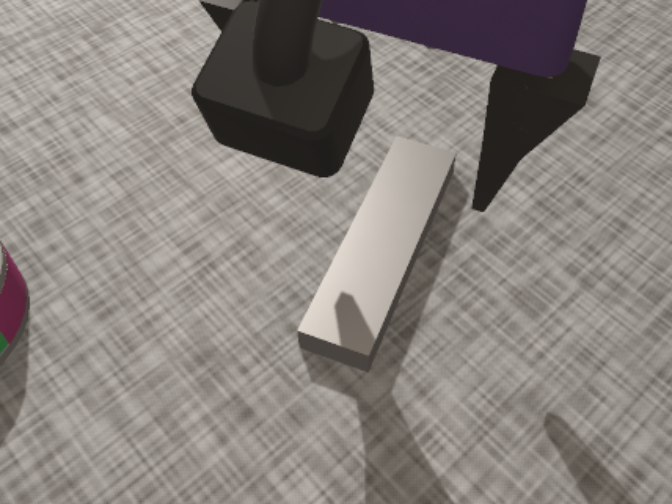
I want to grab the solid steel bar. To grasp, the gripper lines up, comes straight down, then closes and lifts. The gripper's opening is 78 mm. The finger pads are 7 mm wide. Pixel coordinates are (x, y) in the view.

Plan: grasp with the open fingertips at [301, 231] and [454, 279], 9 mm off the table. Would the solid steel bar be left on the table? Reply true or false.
false
